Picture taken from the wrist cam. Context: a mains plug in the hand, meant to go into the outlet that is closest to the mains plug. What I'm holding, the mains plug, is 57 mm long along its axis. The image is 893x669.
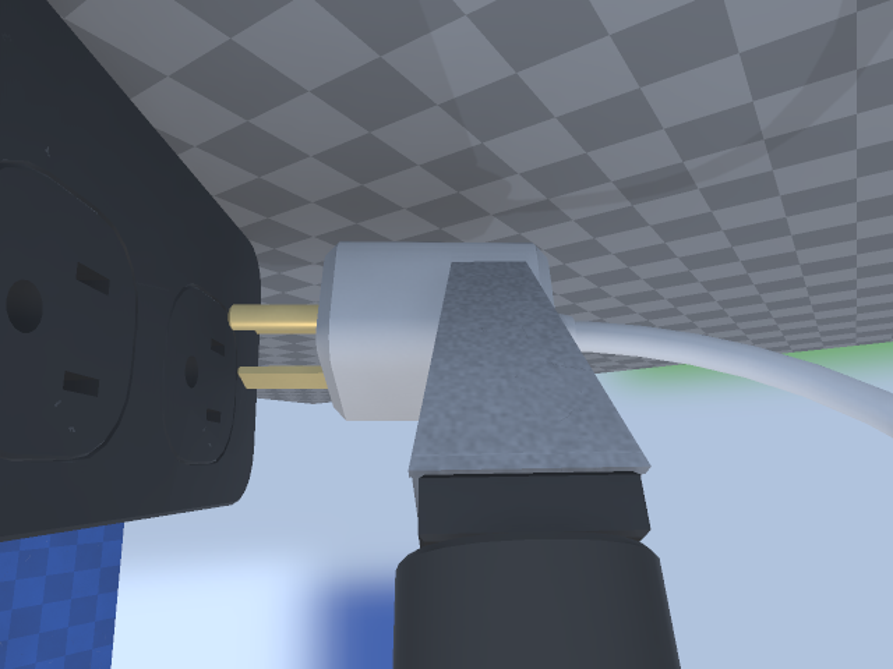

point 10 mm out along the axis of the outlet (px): (262, 376)
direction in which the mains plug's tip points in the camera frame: [-1.00, 0.00, -0.05]

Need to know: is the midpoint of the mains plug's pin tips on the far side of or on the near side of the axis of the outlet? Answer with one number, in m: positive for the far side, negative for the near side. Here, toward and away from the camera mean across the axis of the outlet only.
+0.0065

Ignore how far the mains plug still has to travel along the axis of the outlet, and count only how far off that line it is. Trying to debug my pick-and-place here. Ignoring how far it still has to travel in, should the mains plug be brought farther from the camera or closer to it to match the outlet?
Closer
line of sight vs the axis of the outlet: 69 deg

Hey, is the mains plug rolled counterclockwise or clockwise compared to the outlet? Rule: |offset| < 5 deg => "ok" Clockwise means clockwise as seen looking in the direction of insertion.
clockwise

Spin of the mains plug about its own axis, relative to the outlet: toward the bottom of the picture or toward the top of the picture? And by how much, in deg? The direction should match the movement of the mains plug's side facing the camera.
20 deg up

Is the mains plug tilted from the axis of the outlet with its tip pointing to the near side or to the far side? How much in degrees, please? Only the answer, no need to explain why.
1 deg to the near side
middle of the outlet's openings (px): (205, 377)

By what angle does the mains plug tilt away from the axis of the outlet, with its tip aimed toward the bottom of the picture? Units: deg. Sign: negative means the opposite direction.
-1
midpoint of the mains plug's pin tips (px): (240, 335)
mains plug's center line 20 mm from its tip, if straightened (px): (347, 333)
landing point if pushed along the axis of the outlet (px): (218, 335)

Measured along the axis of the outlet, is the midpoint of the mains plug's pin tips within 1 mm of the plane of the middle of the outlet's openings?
no
